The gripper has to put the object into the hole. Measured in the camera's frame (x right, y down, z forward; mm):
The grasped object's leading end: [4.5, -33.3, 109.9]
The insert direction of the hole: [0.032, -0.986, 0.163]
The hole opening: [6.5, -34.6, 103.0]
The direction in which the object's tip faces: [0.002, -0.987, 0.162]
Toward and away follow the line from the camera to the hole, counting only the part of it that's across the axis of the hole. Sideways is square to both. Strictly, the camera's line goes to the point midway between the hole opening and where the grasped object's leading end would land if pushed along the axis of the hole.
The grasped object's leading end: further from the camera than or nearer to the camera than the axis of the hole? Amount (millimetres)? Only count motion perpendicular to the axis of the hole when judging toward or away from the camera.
further, 6.9 mm
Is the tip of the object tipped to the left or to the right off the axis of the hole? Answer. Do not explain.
left
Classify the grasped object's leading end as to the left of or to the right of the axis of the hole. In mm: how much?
left, 2.2 mm
